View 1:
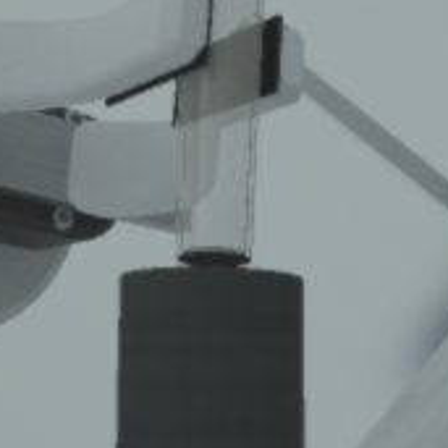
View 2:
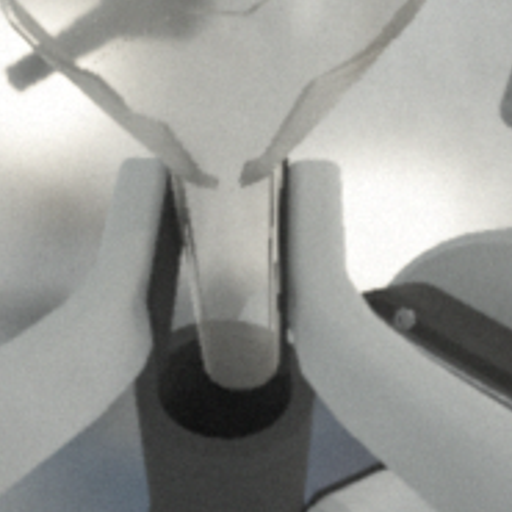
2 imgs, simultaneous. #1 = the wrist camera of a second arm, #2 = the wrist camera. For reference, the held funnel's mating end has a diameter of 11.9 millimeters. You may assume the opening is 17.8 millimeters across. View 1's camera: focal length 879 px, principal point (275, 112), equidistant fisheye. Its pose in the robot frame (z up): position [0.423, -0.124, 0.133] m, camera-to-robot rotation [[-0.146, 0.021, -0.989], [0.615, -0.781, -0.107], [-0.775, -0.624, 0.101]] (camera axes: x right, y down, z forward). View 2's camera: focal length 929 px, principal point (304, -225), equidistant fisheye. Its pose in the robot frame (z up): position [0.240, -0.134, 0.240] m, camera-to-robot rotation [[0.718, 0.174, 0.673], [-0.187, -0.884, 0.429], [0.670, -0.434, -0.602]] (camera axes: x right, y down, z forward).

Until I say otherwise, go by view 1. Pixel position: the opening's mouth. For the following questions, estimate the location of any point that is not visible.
(211, 279)

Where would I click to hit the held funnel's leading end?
(213, 259)

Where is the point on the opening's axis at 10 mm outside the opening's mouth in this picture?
(213, 203)

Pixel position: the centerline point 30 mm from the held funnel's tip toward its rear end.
(220, 42)

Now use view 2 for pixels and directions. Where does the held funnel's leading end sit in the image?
(241, 360)

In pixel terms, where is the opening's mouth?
(224, 385)

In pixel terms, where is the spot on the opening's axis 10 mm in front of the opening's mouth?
(224, 340)

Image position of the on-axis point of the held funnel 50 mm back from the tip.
(219, 71)

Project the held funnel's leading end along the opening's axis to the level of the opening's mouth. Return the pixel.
(241, 369)

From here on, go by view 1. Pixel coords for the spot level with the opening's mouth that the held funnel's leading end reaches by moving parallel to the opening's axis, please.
(213, 275)

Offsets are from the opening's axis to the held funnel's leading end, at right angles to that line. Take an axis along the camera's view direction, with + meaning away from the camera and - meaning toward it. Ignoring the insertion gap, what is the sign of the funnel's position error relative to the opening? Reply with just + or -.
-

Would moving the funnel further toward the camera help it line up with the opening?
No

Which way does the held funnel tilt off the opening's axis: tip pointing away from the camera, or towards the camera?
Towards

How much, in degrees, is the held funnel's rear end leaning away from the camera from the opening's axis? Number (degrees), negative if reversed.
4

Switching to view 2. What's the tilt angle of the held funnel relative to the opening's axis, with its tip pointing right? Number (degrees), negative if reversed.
3

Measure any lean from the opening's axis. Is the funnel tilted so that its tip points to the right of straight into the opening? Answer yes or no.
yes
